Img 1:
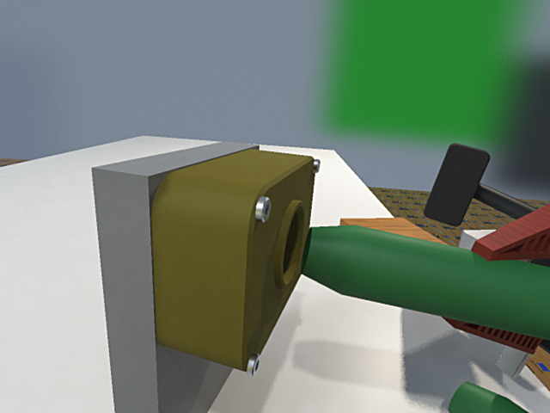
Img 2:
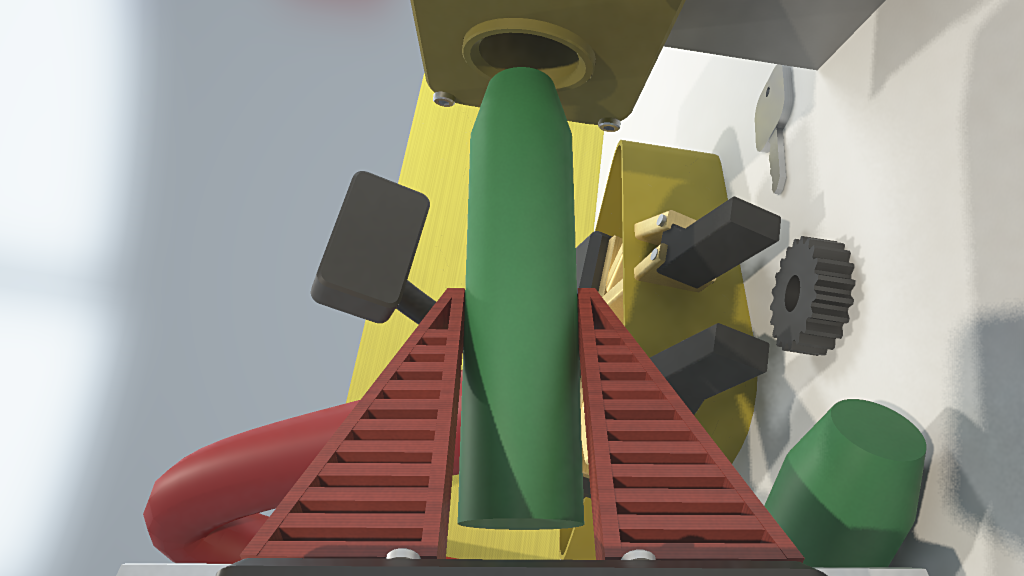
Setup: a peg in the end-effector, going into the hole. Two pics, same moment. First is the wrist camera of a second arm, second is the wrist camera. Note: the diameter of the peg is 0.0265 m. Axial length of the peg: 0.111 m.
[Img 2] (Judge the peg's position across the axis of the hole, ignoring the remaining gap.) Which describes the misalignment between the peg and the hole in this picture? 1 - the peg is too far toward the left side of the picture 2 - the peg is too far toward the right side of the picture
1
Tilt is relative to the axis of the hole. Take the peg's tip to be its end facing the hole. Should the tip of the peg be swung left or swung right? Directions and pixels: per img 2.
It should be swung right.
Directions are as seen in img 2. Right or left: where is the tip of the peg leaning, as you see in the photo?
left
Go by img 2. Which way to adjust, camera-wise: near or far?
Near.
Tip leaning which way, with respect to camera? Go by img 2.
Away from the camera.
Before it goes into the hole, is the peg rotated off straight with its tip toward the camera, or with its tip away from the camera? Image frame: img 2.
It's rotated with its tip away from the camera.
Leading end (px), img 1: [306, 250]
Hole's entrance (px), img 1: [294, 245]
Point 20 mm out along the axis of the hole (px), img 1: [345, 255]
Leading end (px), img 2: [521, 89]
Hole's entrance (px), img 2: [527, 63]
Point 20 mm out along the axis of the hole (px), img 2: [516, 134]
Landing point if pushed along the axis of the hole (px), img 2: [524, 70]
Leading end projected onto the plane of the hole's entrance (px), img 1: [291, 247]
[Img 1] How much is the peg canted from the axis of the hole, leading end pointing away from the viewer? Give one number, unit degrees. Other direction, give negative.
-16
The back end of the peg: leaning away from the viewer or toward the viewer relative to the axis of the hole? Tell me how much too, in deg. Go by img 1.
Away, 16°
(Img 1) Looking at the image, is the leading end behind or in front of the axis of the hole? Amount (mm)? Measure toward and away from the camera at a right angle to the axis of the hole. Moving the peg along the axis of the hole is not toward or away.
In front, 4.1 mm
